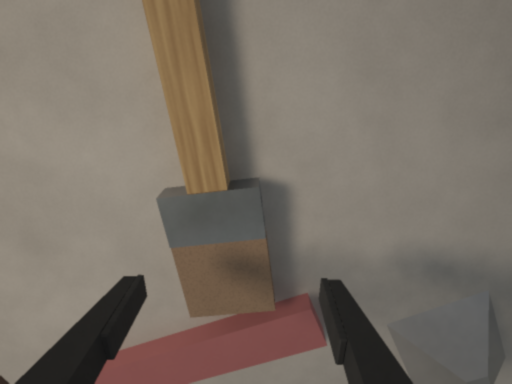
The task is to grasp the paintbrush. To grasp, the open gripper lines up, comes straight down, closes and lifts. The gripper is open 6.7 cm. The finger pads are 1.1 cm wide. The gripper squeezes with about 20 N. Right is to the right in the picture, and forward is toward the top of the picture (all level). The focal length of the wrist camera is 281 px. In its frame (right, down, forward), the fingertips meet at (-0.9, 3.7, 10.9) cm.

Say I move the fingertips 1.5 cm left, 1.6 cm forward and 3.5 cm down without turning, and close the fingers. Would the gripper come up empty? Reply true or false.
false

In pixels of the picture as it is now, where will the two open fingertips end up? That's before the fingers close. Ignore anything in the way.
(139, 209) and (277, 211)

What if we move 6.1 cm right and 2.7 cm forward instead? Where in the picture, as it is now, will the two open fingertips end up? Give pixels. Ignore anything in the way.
(309, 225) and (503, 227)
